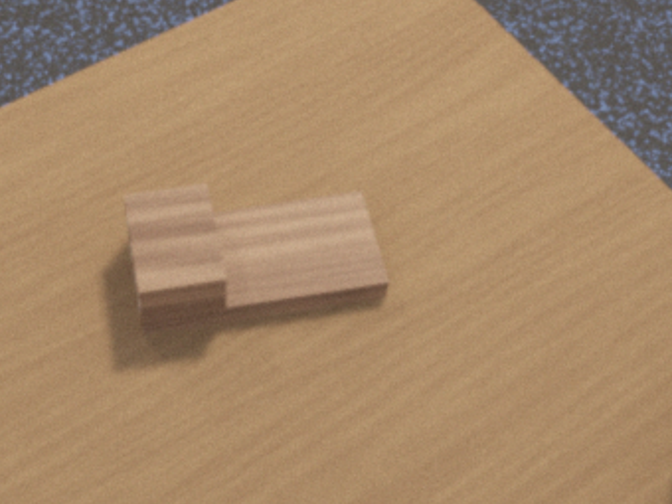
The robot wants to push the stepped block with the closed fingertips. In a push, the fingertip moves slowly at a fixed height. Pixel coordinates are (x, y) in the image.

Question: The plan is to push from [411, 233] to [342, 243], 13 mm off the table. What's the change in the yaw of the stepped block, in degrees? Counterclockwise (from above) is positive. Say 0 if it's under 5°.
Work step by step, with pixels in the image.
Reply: In the image, it goes mostly left.
The center of mass is at [225, 257].
The push's line passes through the center of mass.
Pushing left, through the center of mass, slides it with almost no turn.
Answer: 0
